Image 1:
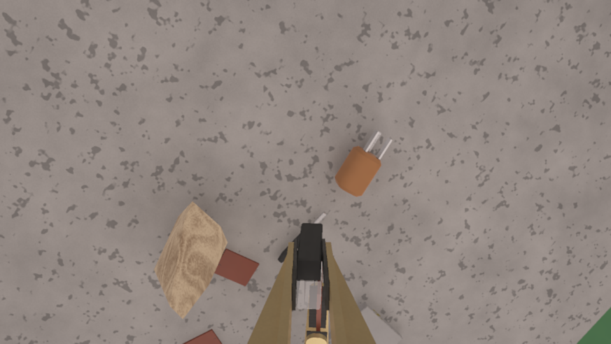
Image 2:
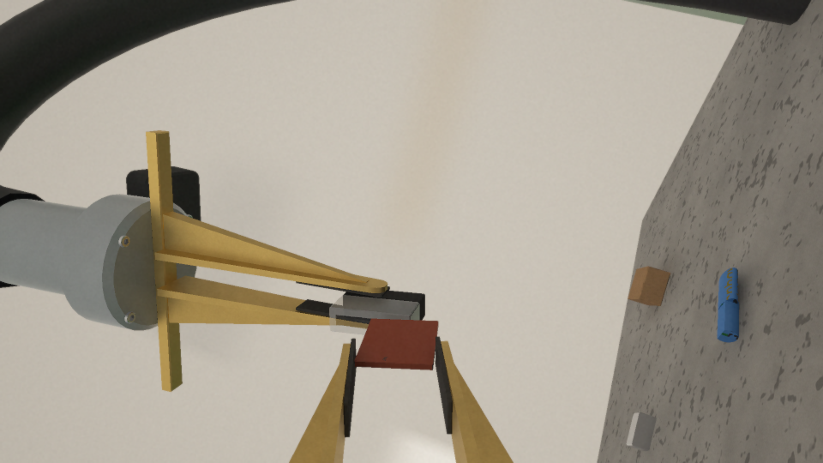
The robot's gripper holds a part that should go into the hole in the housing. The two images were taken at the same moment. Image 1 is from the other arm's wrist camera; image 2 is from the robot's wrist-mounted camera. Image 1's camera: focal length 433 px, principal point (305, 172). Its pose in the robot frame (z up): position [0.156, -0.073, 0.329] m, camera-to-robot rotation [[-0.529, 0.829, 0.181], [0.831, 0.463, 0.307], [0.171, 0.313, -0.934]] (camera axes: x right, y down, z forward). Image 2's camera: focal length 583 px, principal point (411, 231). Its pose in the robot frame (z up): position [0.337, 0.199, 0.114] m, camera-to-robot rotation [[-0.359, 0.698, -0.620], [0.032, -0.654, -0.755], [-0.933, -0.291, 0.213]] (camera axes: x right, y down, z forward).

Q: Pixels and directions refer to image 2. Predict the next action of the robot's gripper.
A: Tilt the part's back end 9° left, pivoting on its leading end. Shift the part 0.015 m left and 0.004 m down in the image. Then slide it straight in.

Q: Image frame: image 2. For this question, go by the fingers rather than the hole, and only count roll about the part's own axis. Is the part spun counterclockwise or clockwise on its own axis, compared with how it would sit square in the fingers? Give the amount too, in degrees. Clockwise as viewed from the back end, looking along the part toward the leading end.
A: 0°

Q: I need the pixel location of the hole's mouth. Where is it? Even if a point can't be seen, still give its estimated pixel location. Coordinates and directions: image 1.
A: (310, 286)

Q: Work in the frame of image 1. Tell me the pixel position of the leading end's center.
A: (320, 275)

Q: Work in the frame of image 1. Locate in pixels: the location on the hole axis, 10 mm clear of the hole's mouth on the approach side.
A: (310, 305)

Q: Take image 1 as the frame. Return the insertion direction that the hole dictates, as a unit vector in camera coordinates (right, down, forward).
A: [0.00, -0.94, -0.35]

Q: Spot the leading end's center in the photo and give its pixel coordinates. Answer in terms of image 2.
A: (404, 322)

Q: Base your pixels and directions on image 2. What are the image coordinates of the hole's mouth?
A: (369, 323)

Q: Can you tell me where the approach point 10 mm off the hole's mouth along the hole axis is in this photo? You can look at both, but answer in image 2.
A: (359, 334)

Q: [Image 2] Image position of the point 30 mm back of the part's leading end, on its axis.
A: (394, 362)

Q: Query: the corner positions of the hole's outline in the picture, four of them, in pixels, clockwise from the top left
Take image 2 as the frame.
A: (336, 315), (402, 322), (402, 332), (336, 325)

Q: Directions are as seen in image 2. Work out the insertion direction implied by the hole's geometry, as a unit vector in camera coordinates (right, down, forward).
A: [0.25, -0.24, 0.94]

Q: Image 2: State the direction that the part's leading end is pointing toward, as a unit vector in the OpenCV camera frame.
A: [0.10, -0.26, 0.96]

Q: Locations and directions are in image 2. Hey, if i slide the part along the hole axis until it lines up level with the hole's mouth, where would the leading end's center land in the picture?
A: (407, 317)

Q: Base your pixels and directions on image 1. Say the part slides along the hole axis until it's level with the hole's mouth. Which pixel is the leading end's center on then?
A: (320, 268)

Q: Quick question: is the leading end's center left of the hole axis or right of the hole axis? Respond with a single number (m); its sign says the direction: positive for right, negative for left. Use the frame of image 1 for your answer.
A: +0.004

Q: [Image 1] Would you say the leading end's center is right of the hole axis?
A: Yes

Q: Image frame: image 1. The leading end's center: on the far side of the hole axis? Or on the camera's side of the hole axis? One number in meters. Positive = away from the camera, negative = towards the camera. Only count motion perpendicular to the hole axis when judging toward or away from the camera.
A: +0.015

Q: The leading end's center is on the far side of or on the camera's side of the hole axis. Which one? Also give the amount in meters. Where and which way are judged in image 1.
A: Far side, 0.015 m
